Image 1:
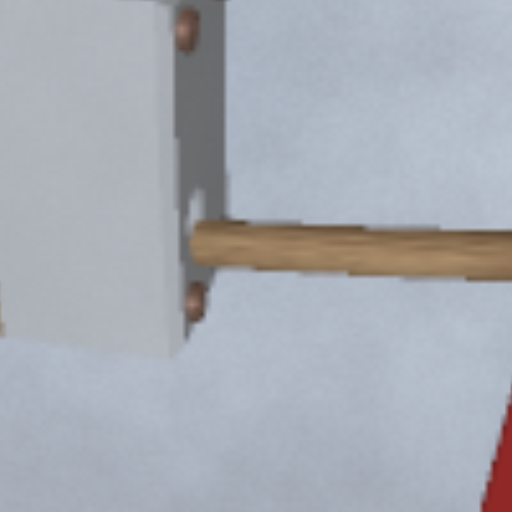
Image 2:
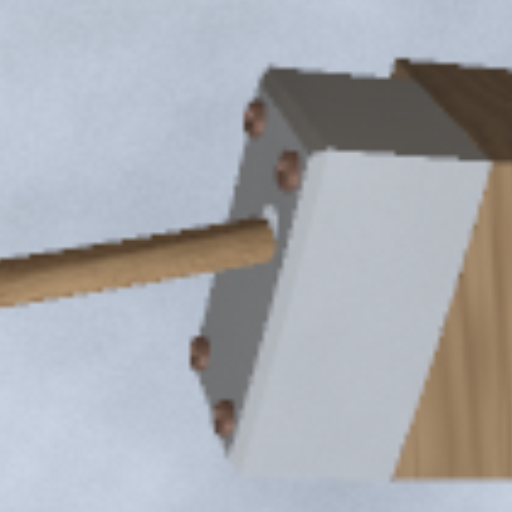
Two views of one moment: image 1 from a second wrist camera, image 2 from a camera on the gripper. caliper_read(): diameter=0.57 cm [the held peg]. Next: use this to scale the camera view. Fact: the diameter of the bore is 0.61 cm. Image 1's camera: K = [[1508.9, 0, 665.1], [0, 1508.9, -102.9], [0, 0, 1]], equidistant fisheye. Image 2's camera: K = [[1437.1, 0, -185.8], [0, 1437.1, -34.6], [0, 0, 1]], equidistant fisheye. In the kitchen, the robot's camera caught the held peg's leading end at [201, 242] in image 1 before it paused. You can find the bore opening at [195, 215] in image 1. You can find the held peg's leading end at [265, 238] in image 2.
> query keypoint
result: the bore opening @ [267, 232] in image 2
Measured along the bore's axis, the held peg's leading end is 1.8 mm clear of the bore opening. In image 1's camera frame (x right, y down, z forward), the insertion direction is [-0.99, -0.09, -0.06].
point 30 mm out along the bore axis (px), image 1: [438, 241]
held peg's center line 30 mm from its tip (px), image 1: [439, 254]
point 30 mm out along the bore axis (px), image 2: [36, 213]
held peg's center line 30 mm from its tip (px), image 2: [32, 278]
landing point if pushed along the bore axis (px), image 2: [278, 239]
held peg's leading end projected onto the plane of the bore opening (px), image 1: [186, 241]
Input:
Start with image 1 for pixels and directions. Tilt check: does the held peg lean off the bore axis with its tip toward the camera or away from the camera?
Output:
away
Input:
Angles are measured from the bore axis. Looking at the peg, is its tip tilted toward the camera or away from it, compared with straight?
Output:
away
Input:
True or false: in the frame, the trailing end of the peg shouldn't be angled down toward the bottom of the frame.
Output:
False
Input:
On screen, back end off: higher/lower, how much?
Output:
Higher, 3°
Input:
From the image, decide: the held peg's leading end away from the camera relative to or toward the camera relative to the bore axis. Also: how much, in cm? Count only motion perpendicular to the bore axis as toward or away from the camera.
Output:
toward, 0.3 cm
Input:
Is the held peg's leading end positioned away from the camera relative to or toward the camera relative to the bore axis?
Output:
toward
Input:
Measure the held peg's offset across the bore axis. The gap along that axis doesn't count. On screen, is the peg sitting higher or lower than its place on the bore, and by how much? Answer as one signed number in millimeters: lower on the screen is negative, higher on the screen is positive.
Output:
-3 mm
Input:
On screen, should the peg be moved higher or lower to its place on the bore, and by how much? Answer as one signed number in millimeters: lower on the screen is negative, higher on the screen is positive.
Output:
+3 mm
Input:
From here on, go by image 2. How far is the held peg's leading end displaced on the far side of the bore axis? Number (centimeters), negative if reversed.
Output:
-0.4
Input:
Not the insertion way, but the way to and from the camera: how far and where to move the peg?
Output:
4 mm farther from the camera
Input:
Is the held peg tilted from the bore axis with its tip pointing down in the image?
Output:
no
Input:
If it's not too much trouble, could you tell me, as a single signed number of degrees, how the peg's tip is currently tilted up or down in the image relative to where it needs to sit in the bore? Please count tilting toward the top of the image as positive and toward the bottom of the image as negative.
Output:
+13°
